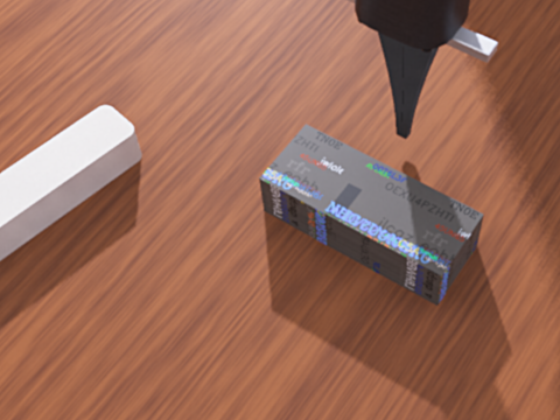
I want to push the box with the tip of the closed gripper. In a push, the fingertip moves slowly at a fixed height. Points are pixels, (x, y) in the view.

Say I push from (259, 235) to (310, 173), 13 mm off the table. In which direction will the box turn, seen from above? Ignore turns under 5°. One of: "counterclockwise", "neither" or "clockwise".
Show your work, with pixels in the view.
In the view, it goes mostly up.
The center of mass is at (369, 212).
The push's line passes left of the center of mass.
Pushing up, left of the center of mass, turns it clockwise.
Answer: clockwise
